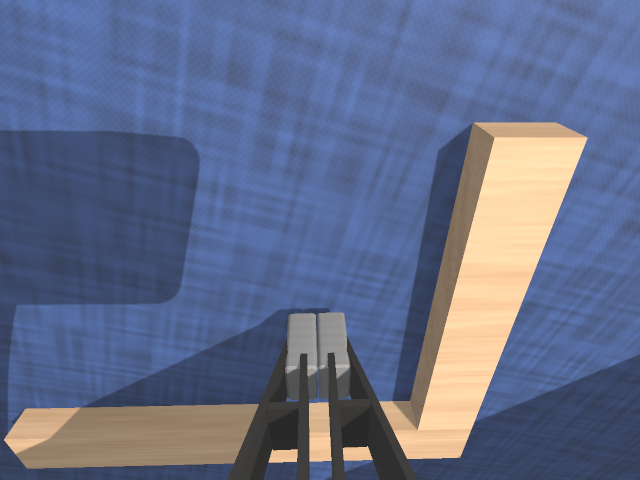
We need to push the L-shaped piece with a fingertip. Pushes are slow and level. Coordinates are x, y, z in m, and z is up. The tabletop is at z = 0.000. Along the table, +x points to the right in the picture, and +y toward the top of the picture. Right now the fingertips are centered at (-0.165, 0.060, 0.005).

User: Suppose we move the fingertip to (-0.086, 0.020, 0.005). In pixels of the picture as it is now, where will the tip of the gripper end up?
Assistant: (549, 408)

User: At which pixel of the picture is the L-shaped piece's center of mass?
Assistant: (321, 392)

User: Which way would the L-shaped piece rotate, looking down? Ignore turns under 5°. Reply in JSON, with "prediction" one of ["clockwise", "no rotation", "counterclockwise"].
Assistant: {"prediction": "clockwise"}
